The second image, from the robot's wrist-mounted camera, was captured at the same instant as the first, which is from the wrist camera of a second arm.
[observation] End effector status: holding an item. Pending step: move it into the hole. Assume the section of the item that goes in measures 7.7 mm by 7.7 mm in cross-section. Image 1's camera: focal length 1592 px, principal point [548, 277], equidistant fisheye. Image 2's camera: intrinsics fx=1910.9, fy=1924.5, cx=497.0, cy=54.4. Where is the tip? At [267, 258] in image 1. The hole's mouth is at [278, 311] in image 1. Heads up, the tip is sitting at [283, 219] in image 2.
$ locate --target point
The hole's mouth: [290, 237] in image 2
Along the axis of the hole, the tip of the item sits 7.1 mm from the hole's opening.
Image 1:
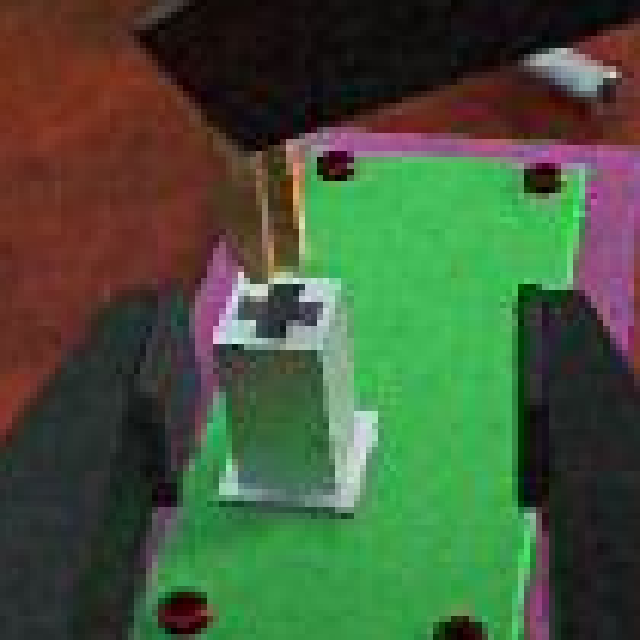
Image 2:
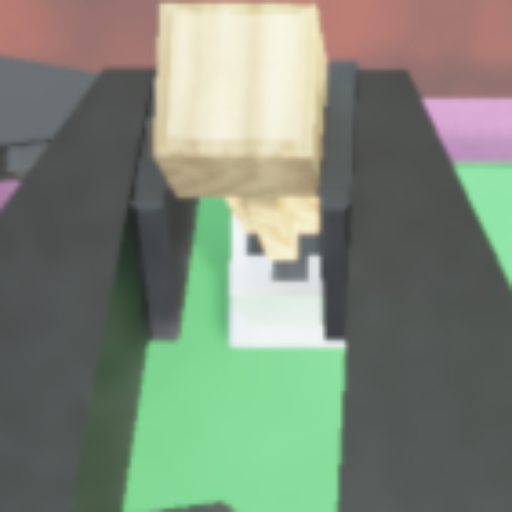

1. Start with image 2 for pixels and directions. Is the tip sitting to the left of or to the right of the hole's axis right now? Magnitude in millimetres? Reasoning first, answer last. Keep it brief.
Tip at [283, 219], hole at [290, 237]
Gap along the axis ≈ 7.1 mm
Pushed straight in, it lands at [288, 233]
Its miss has a component of 1.8 px to the left
Scale that way ≈ 10.39 px/mm
Offset = 1.8 / 10.39 = 0.2 mm
So: left, 0.2 mm
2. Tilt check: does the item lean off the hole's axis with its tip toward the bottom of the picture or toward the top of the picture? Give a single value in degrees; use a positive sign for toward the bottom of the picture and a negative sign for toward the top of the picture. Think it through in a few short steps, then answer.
Tip at [283, 219]
30 mm back along its center line: [257, 143]
If it were straight, that would be at [257, 143]
The difference has a component of 0.1 px toward the bottom of the picture
At about 12.58 px/mm, that's 0.1 / 12.58 = 0.0 mm
Its back end leans asin(0.0 / 30) = 0° that way
So: 0
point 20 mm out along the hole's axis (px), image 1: [257, 152]
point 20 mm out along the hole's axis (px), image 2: [275, 193]
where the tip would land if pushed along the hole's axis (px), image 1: [274, 311]
